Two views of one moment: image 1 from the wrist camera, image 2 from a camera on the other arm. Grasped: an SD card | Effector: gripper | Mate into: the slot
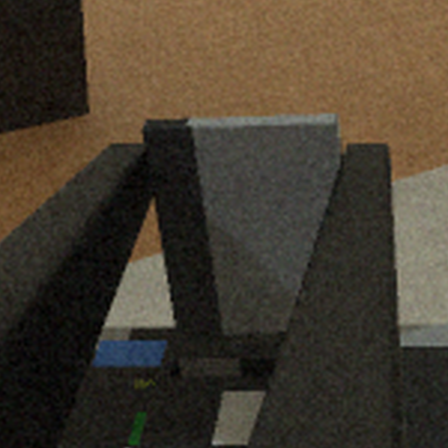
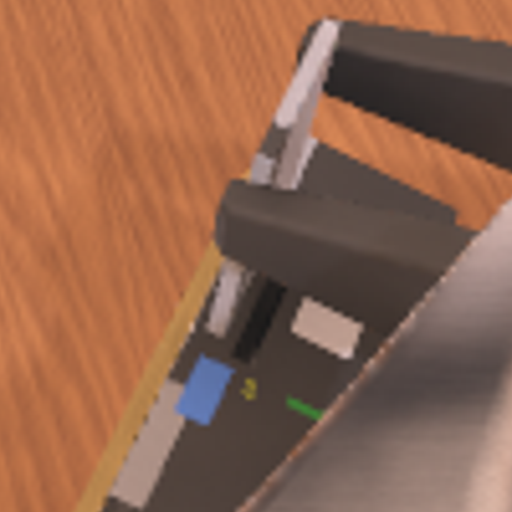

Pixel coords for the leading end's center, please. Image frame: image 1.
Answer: (268, 328)

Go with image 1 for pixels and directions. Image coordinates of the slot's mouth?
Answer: (266, 366)

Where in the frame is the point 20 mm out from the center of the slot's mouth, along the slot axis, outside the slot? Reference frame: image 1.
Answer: (248, 255)

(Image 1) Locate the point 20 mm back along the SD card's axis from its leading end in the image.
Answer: (251, 202)

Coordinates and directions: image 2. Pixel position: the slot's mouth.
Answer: (274, 289)

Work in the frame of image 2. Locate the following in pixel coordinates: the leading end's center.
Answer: (248, 263)

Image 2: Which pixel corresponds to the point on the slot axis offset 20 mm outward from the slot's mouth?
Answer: (329, 192)

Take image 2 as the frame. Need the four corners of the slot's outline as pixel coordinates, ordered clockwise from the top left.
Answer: (295, 217), (315, 227), (251, 366), (230, 356)

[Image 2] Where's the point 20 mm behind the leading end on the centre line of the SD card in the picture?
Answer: (279, 157)

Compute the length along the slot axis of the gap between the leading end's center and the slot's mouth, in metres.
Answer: 0.0024

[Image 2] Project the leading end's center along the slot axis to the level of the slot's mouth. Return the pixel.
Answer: (242, 274)

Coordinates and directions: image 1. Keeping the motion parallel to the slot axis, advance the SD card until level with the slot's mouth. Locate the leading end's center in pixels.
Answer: (270, 341)

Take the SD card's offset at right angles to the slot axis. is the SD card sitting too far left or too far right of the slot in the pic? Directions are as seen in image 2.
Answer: too far left

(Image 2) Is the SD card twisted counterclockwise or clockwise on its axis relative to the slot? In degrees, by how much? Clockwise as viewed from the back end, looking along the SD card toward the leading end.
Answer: 0 deg

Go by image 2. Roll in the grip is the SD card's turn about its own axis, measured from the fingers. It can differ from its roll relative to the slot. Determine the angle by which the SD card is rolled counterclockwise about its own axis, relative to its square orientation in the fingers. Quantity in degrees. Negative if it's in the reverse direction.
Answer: 0

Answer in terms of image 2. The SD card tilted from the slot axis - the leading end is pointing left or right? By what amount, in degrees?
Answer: 8 deg right

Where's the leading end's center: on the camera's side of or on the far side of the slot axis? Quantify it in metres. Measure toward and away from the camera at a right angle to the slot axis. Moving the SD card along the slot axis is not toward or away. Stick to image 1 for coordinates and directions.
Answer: 0.0042 m to the far side

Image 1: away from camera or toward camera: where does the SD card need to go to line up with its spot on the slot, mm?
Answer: toward camera, 4.2 mm
